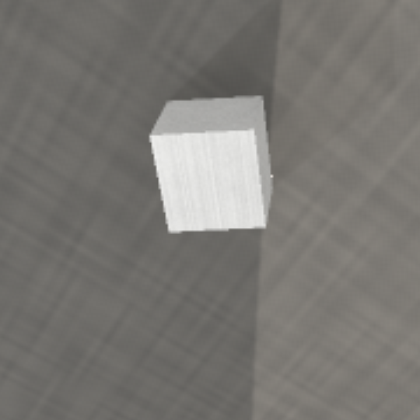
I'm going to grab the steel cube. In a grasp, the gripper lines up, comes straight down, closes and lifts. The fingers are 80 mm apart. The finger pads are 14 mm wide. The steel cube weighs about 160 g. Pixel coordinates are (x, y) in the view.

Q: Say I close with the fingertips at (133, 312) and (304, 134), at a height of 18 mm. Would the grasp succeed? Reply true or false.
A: false
